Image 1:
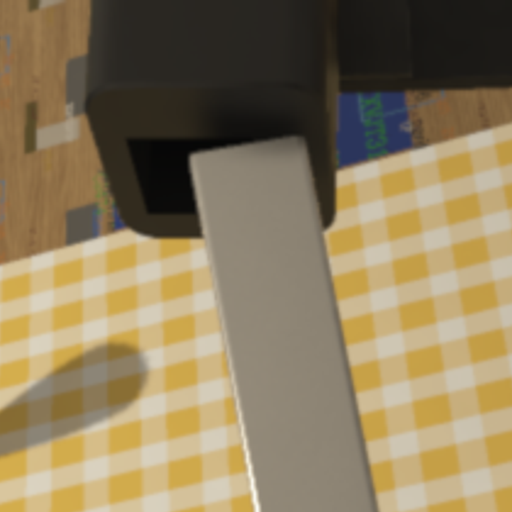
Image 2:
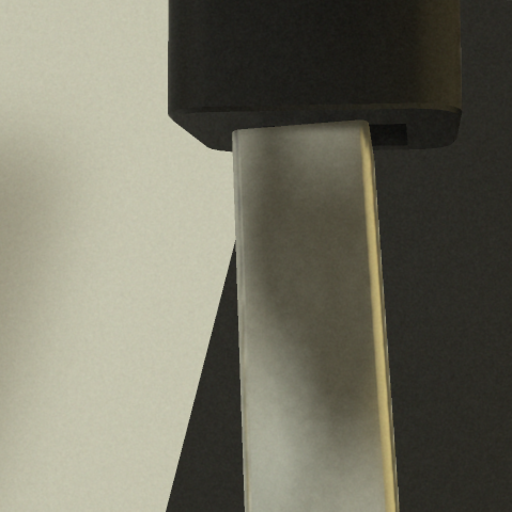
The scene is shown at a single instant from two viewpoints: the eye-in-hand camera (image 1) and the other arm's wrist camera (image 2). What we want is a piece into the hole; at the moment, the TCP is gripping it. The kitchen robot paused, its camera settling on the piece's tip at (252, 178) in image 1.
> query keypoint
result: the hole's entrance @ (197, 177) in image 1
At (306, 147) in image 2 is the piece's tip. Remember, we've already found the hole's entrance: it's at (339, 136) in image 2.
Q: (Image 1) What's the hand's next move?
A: Tilt the piece's tail end 11 degrees left and 2 degrees toward the camera, pivoting on its leading end. Shift the piece 7.2 mm left and 4.3 mm away from the camera. Then slide it straight in.
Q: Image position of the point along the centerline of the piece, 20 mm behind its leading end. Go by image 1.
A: (278, 315)
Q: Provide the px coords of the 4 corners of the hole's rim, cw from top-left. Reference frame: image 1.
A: (125, 138), (252, 137), (264, 214), (147, 215)
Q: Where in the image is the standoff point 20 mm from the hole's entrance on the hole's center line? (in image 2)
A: (341, 300)
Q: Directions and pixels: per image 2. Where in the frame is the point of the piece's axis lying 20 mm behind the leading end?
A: (315, 318)
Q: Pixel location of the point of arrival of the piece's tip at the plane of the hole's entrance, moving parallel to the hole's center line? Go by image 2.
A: (306, 126)
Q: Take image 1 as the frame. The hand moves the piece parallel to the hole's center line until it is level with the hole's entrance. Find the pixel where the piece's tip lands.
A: (252, 162)
